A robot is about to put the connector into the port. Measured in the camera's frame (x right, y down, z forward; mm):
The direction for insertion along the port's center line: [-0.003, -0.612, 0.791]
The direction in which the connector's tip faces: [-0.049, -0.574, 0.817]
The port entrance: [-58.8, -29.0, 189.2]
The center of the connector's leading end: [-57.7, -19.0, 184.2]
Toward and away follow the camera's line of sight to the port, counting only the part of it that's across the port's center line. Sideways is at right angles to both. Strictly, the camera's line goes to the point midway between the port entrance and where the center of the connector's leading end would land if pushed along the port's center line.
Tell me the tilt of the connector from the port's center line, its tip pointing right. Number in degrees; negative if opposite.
-1
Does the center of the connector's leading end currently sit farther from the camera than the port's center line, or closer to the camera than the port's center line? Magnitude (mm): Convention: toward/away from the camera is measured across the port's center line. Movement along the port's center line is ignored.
3.6 mm farther
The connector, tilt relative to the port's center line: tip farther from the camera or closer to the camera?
farther
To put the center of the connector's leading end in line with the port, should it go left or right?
left
